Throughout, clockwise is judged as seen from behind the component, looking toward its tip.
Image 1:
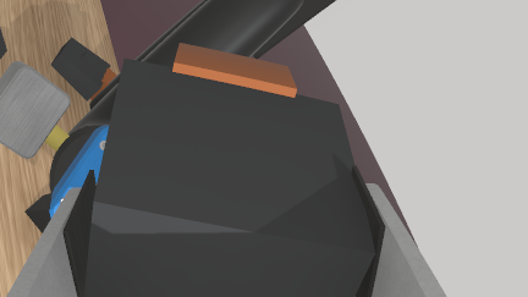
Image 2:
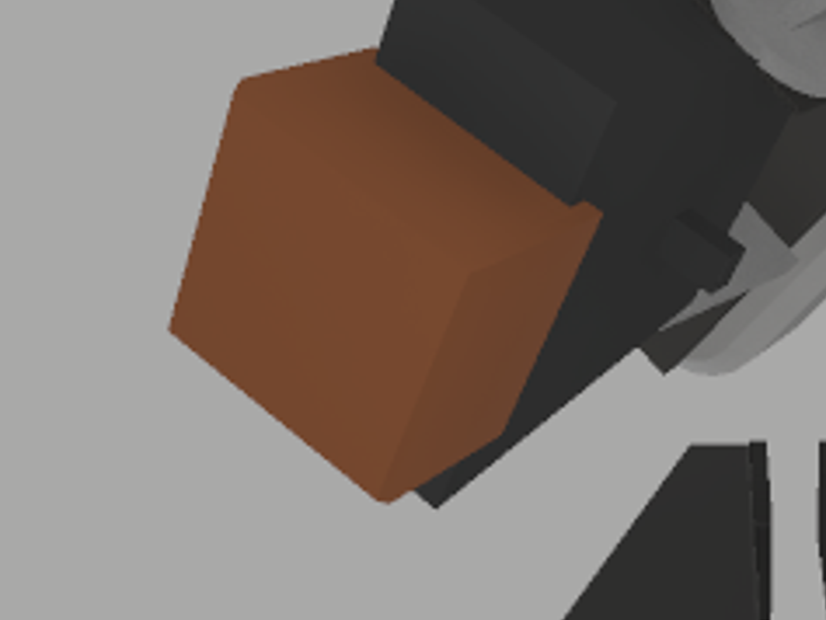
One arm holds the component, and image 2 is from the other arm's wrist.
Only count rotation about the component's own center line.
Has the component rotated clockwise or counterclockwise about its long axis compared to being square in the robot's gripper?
clockwise
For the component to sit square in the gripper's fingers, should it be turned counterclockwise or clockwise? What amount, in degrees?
14 degrees counterclockwise
